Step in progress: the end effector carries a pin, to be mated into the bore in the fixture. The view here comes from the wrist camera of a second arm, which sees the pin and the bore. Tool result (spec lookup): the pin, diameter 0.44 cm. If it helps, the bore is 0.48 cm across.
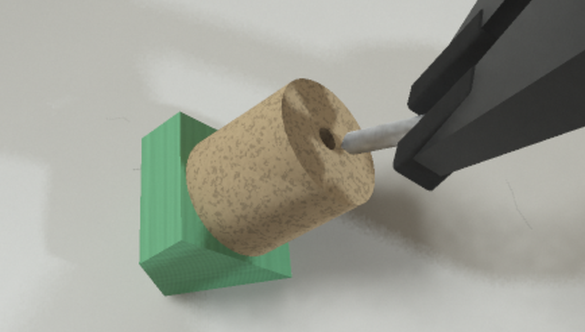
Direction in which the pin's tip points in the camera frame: [-0.61, 0.08, 0.79]
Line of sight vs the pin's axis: 37.6 degrees
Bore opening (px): [328, 137]
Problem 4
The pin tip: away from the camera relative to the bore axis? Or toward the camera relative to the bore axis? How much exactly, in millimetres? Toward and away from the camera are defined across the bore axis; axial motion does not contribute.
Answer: Away, 2 mm
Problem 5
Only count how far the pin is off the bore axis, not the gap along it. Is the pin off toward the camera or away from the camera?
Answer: away from the camera
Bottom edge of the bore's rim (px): [334, 148]
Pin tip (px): [344, 145]
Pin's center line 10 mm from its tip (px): [376, 138]
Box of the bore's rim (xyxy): [320, 126, 336, 149]
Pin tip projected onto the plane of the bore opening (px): [339, 148]
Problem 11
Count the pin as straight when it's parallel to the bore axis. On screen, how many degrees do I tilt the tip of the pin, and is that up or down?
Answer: 10.3°, down
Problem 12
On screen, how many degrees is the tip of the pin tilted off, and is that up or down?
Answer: 10.3°, up
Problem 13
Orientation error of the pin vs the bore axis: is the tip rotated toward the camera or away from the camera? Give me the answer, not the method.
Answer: Away
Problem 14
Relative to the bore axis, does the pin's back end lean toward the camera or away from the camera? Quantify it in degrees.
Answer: Toward, 24.9 degrees
